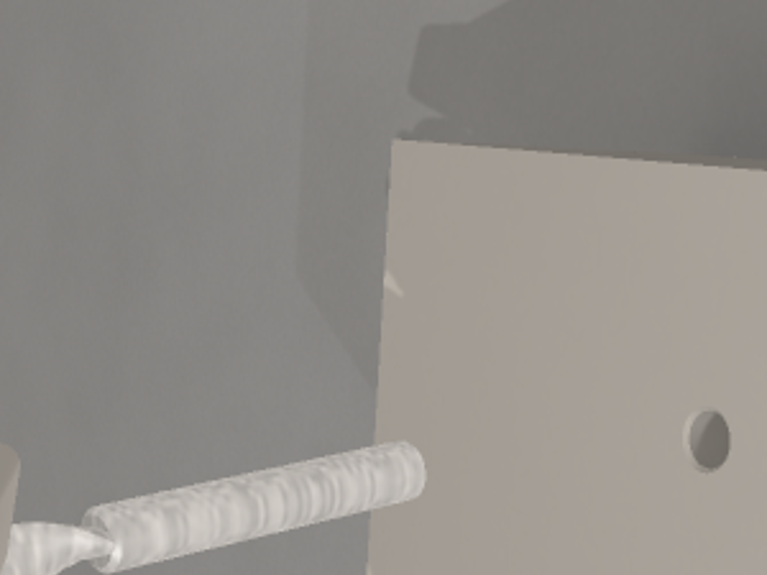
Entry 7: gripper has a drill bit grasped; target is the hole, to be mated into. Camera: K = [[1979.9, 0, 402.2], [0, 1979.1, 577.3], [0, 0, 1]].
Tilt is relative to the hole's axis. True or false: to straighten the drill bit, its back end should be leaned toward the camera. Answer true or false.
false
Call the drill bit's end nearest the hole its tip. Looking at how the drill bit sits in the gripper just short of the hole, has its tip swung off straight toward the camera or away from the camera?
Its tip has swung 7° away from the camera.
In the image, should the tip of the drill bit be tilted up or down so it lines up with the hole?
down
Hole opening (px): (706, 439)
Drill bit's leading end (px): (408, 469)
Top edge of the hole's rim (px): (704, 410)
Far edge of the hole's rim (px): (685, 441)
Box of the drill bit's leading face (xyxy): [388, 439, 429, 498]
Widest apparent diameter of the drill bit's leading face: 60 px
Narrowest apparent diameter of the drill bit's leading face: 40 px
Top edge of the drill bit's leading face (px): (404, 439)
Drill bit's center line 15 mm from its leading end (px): (217, 513)
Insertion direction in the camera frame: [0.81, -0.09, 0.58]
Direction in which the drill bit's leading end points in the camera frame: [0.72, -0.20, 0.66]
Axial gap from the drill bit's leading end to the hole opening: 25.4 mm
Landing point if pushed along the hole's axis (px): (708, 448)
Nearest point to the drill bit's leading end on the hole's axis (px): (406, 459)
